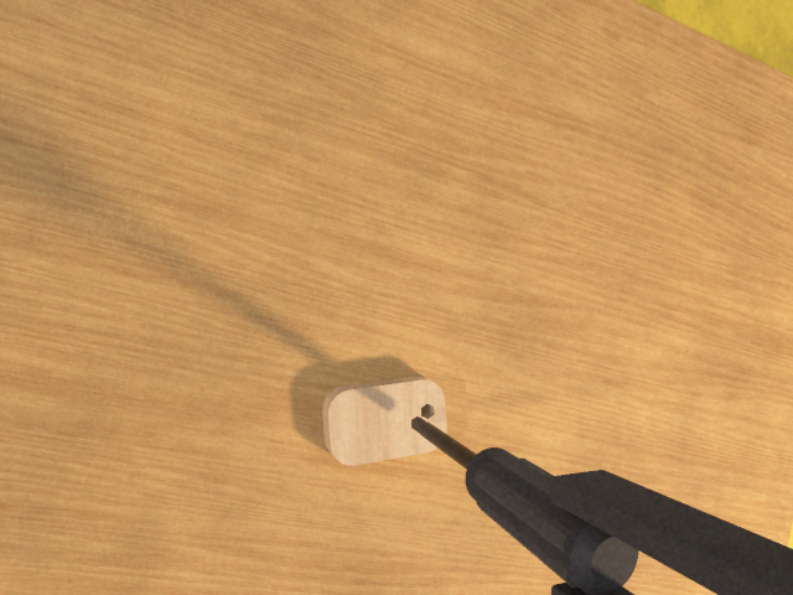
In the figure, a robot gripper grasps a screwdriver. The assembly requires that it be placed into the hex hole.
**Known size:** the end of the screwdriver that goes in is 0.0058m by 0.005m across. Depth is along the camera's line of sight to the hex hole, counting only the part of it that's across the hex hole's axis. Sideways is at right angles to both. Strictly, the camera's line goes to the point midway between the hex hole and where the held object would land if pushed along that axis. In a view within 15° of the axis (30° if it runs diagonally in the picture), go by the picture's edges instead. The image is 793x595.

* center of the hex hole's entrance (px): (427, 411)
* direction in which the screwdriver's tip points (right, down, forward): [-0.31, -0.05, 0.95]
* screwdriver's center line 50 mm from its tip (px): (469, 459)
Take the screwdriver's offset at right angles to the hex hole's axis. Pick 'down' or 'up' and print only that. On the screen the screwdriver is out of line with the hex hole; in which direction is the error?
down
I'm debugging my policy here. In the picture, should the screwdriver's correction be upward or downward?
Upward
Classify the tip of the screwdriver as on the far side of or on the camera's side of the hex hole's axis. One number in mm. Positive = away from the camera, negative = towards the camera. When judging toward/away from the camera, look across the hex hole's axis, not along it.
-5
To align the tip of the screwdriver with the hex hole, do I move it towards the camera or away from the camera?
away
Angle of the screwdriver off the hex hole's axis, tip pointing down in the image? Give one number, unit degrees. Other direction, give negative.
-2
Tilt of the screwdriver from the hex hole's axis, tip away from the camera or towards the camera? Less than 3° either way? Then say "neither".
neither
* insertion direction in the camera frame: [-0.33, -0.02, 0.94]
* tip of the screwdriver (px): (416, 423)
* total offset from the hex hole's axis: 8 mm
